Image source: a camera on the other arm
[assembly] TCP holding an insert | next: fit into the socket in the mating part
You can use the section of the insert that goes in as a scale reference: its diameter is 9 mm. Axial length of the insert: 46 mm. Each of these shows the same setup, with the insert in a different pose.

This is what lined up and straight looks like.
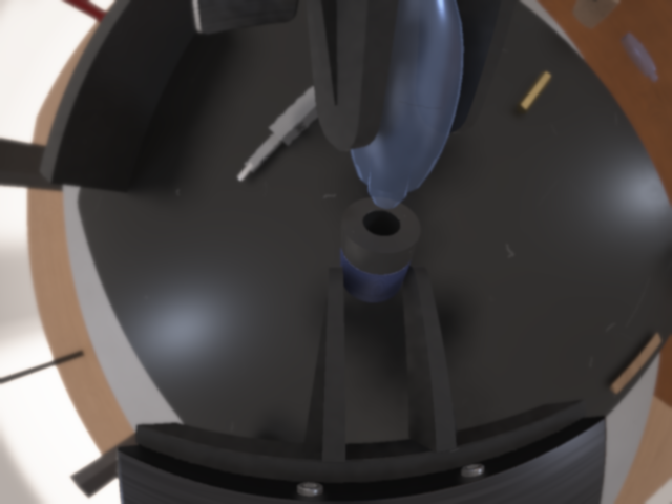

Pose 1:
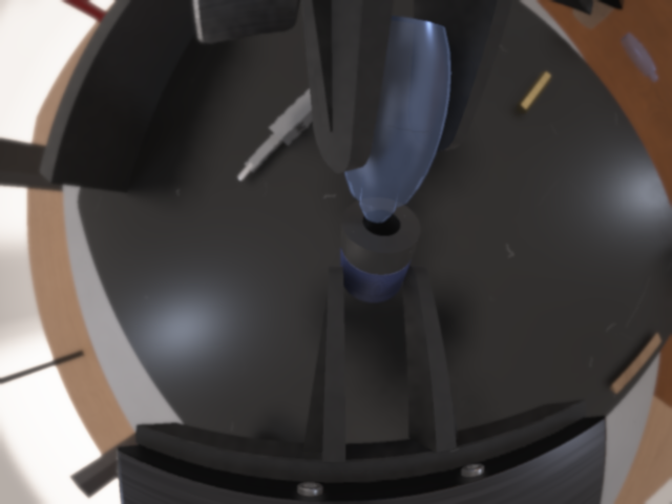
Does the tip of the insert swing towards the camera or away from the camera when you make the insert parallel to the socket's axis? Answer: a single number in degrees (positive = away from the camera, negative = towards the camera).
2
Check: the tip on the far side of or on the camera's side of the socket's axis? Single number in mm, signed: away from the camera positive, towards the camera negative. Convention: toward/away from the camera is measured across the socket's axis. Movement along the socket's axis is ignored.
0.5
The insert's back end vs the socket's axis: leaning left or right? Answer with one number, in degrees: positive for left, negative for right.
-1
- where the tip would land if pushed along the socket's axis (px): (375, 219)

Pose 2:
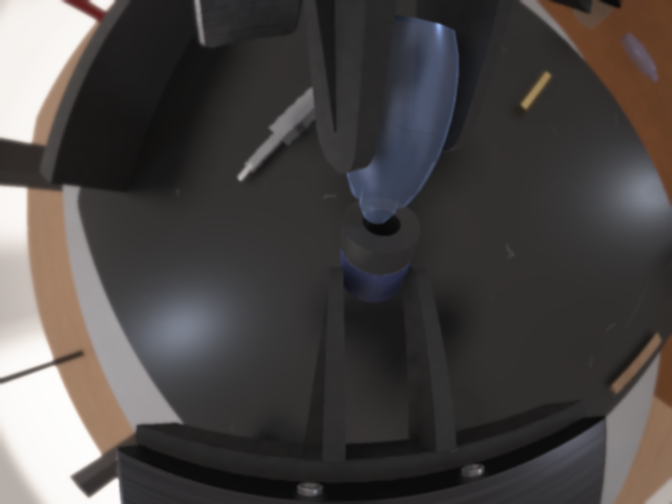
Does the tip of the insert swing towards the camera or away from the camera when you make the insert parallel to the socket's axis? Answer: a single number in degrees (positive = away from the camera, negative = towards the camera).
3
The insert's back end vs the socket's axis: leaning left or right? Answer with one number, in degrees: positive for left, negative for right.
-4
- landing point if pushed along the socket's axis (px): (374, 221)

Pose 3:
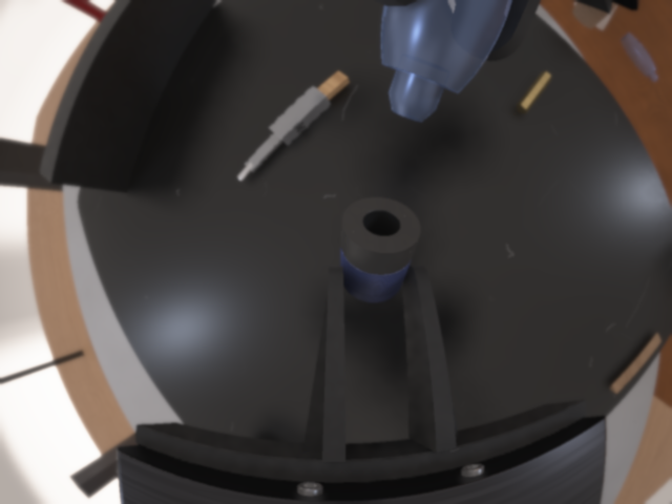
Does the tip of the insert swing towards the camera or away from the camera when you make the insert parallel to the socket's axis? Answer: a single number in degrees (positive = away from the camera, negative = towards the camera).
12
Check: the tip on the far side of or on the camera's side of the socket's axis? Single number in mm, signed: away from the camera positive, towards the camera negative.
-1.6
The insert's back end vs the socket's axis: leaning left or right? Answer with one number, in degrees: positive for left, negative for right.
-11
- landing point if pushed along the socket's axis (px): (386, 227)

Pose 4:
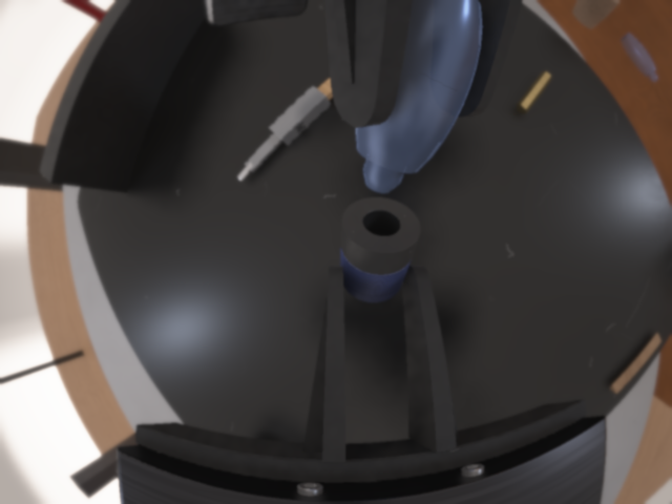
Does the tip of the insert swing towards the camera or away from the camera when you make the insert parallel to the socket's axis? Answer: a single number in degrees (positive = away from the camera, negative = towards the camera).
9
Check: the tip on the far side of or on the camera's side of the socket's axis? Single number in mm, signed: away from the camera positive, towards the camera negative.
0.9
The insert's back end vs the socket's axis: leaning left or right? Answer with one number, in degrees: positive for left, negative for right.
-11
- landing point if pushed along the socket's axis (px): (373, 218)

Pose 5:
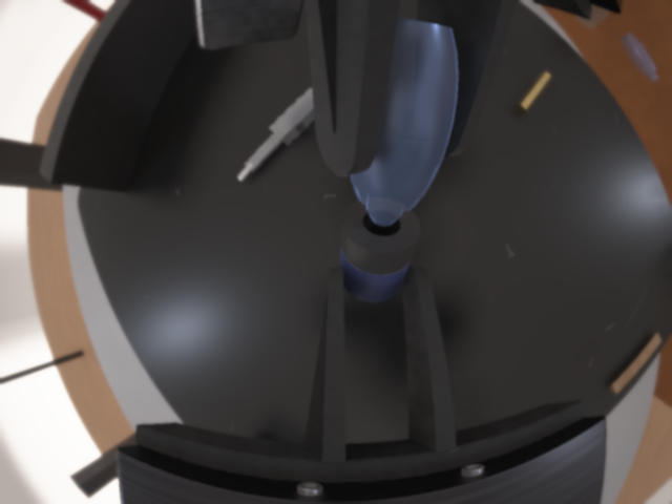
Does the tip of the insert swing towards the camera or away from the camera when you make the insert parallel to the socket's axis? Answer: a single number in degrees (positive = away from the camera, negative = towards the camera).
0
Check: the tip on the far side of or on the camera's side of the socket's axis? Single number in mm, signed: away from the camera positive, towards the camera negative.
-0.1
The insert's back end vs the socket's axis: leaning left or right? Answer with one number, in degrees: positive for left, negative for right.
0
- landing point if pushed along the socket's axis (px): (382, 222)

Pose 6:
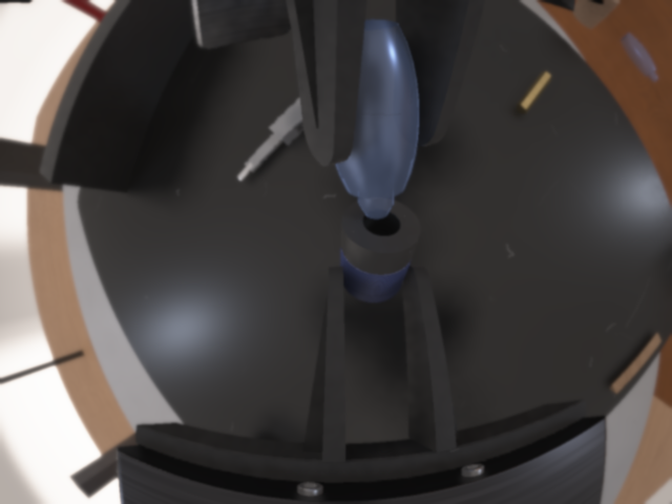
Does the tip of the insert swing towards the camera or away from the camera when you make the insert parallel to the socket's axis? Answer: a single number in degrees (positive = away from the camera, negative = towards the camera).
10
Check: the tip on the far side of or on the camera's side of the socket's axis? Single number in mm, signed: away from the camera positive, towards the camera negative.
2.3
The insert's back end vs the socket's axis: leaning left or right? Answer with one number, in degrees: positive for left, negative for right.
9
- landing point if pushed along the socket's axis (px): (376, 215)

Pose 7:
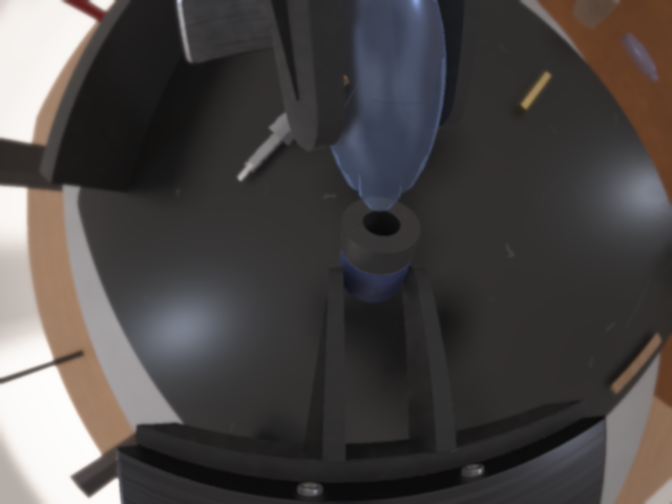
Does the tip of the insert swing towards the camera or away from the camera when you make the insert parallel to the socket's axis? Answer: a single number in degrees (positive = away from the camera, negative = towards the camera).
-3
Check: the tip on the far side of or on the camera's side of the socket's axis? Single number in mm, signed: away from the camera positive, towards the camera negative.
-3.3
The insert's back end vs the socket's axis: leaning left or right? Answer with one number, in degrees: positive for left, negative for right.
5
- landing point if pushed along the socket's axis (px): (375, 230)
